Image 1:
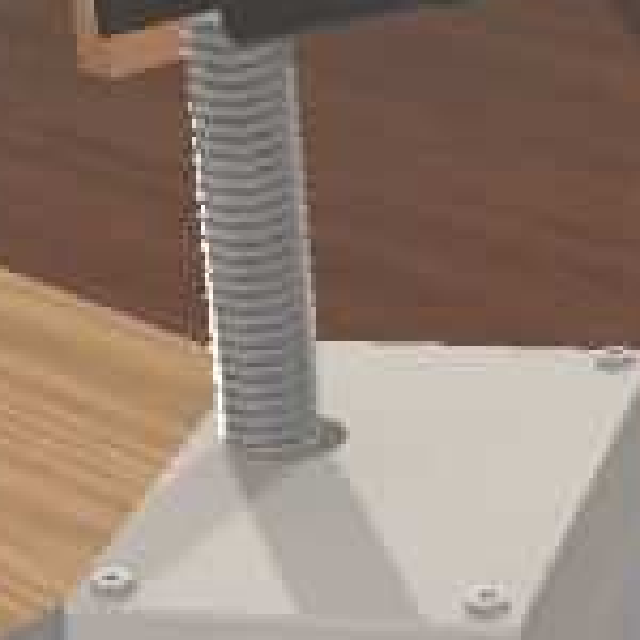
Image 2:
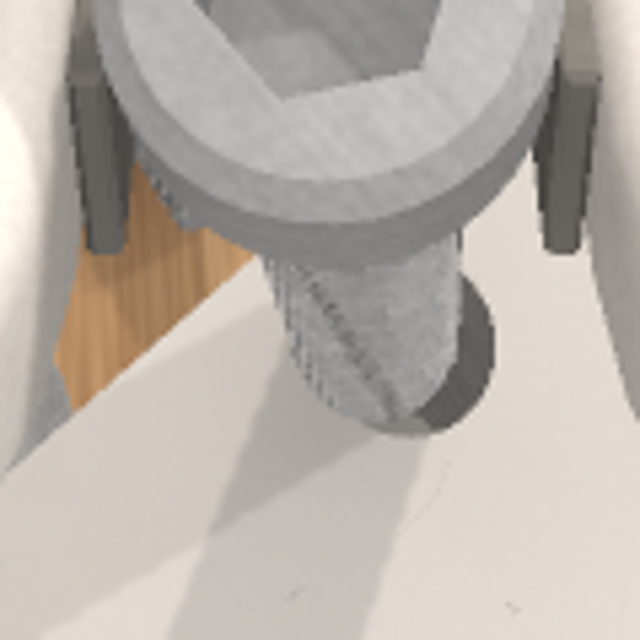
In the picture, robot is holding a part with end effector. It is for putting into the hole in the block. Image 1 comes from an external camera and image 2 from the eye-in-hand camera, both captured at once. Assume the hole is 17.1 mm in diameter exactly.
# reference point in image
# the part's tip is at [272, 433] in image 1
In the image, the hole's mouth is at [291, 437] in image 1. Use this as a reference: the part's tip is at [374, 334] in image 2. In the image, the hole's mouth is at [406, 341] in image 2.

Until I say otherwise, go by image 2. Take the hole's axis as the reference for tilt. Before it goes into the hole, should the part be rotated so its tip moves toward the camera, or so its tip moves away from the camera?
It should be rotated so its tip moves toward the camera.

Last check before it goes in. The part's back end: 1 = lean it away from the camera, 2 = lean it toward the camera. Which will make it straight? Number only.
1

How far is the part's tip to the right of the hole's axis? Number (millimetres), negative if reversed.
-3.1

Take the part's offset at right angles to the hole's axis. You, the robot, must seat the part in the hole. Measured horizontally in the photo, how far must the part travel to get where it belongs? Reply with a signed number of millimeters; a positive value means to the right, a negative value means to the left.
+3.1 mm

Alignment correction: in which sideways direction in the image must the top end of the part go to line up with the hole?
Right

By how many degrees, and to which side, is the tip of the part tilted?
2° to the right
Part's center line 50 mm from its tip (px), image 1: [246, 130]
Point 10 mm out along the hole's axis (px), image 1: [286, 376]
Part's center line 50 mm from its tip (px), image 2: [355, 195]
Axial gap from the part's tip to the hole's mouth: 1.6 mm
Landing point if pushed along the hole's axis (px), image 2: [373, 339]
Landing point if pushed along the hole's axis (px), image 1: [273, 443]

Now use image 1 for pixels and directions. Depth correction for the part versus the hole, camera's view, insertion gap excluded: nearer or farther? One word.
farther
